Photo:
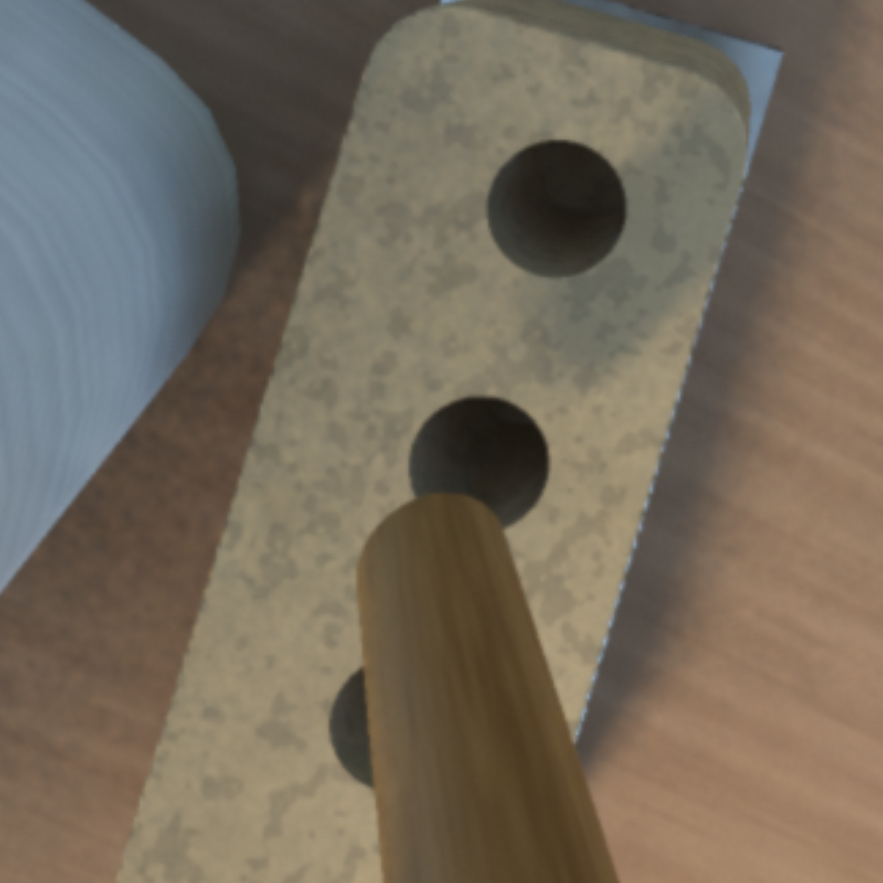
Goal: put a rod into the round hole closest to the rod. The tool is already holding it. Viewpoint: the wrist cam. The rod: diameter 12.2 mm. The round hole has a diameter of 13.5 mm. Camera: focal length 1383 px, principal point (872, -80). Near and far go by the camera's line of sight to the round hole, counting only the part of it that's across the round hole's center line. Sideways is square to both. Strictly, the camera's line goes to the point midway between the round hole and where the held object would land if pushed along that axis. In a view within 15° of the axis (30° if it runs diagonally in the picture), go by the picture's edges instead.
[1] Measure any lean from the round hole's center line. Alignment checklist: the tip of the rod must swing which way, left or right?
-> right

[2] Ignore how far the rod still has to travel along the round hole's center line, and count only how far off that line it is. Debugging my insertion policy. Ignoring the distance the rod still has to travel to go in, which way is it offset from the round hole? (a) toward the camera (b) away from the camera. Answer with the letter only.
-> b

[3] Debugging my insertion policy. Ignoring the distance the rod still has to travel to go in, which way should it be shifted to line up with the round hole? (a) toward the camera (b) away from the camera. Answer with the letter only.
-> a
